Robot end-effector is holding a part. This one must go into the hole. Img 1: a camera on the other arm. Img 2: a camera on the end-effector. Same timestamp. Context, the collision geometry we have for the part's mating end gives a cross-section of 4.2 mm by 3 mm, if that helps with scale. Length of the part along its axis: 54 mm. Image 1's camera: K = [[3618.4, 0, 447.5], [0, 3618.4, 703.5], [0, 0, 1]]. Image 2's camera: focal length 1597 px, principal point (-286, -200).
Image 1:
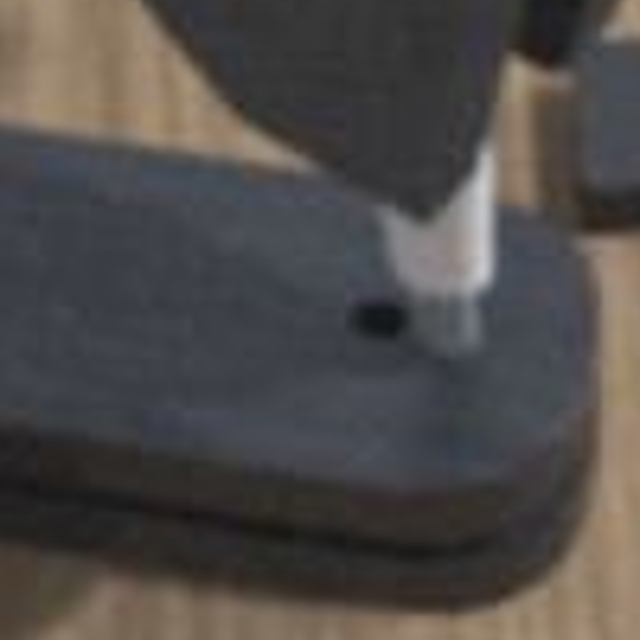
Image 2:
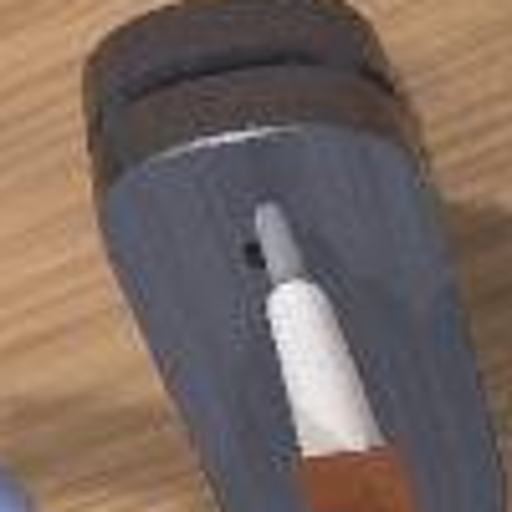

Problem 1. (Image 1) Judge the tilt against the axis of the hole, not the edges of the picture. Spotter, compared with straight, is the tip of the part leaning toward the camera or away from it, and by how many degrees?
Away from the camera, 3.3°
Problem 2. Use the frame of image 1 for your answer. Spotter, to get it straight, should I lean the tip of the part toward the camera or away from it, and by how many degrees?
Toward the camera, 3.3°
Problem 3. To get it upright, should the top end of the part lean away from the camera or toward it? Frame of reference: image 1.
away
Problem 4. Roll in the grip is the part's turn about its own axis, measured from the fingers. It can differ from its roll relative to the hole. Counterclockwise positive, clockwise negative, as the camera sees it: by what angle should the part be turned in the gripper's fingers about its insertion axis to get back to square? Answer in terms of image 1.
-21.8°
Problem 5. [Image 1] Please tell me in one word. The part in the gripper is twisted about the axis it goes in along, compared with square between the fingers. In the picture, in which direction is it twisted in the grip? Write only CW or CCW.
CCW
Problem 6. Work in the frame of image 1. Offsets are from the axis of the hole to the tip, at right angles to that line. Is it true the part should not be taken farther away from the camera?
No
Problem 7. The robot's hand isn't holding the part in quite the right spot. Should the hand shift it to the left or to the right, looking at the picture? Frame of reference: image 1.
It should shift it to the left.
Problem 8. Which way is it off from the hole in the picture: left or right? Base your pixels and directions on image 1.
Right
